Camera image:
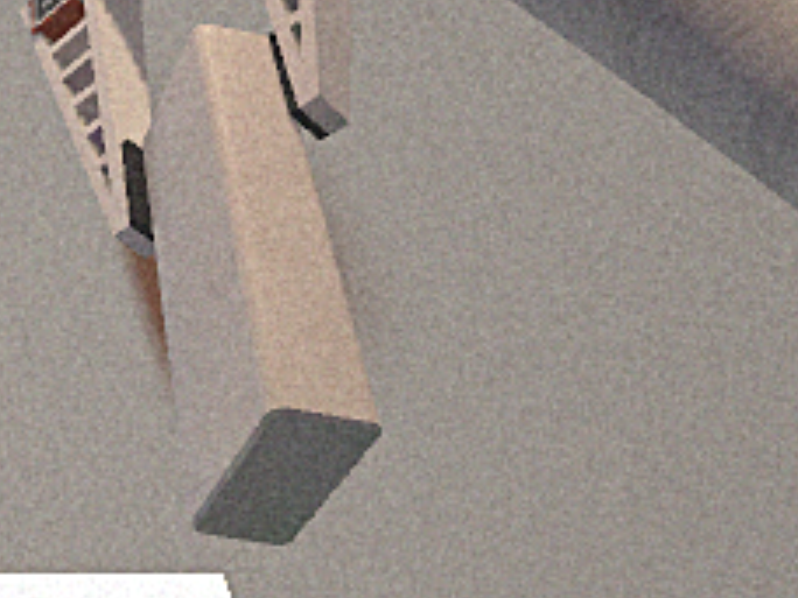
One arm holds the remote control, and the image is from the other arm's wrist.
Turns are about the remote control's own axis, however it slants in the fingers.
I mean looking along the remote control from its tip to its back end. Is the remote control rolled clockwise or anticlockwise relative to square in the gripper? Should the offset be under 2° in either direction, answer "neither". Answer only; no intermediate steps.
Anticlockwise
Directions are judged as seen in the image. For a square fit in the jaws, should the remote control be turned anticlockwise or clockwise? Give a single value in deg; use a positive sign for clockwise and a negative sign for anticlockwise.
29.4
